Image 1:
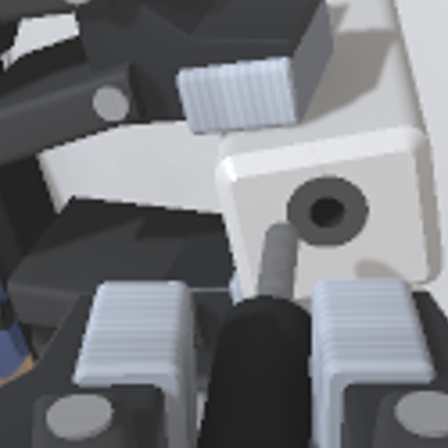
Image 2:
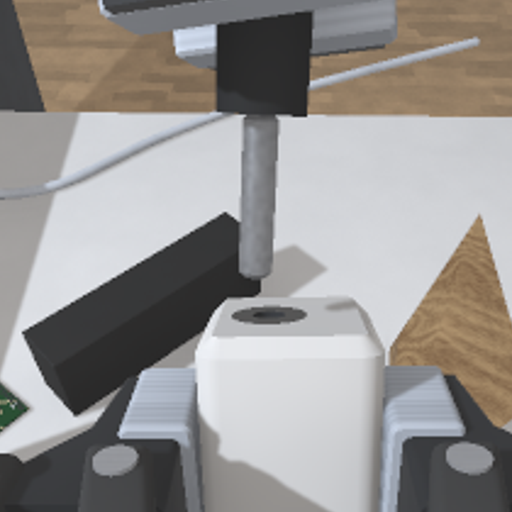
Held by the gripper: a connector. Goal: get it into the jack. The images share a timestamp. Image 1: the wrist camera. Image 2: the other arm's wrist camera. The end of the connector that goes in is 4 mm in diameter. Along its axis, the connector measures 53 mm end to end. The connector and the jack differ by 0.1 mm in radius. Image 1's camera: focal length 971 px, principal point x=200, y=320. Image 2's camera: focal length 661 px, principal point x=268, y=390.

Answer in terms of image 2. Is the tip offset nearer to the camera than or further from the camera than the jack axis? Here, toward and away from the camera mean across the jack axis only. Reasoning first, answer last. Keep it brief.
Image 2: tip at x=255, y=276, jack at x=269, y=315
Image 1: tip at x=282, y=233, jack at x=327, y=212
Let g be the gap along the axis, d the offset away from image 2's camera, and s the offset to the right in image 2
s ≈ -1.6 mm
In image 2 it looks 4.7 mm out along the axis: 0.97 g + 0.23 d = 4.7
In image 1 it looks -5.1 mm across the axis (right is positive): 0.99 d + 0.16 s = -5.1
Solving: g = 6.0 mm, d = -4.9 mm
Final answer: nearer

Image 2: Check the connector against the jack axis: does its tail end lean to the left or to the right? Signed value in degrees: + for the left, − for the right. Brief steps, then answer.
Tip at x=255, y=276
20 mm back along its center line: x=262, y=93
If it were straight, that would be at x=250, y=94
The difference has a component of 11.7 px to the right
At about 9.18 px/mm, that's 11.7 / 9.18 = 1.3 mm
Its tail end leans asin(1.3 / 20) = 4° that way, so its tip points to the left
Final answer: -4

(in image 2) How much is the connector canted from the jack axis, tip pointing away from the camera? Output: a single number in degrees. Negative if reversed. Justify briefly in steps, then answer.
If it were straight, the connector would be seen about 80° from end-on
It's seen about 76° from end-on
Its tail end leans 80 - 76 = 4° nearer to the camera, so its tip points further from the camera
Final answer: +4

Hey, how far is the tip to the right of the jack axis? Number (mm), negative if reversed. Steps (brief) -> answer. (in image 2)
Tip at x=255, y=276, jack at x=269, y=315
Gap along the axis ≈ 6.0 mm
Pushed straight in, it lands at x=256, y=324
Its miss has a component of 12.9 px to the left
Scale that way ≈ 7.88 px/mm
Offset = 12.9 / 7.88 = 1.6 mm
Final answer: -1.6

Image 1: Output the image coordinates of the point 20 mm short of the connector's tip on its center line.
x=267, y=347

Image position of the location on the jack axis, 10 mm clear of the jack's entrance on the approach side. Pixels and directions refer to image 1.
x=328, y=255

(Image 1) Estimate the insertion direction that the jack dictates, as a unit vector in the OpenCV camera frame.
[0.09, -0.58, 0.81]

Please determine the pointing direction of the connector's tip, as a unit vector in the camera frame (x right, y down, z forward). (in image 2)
[-0.04, 0.91, 0.41]

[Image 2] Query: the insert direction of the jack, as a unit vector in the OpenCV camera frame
[0.02, 0.94, 0.34]

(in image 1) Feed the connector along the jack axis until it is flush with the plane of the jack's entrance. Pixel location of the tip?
x=283, y=208

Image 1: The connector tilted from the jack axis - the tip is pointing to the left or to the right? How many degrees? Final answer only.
3° right

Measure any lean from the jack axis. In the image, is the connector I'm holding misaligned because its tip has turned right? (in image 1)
Yes

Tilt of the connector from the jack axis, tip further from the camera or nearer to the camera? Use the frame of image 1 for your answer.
nearer
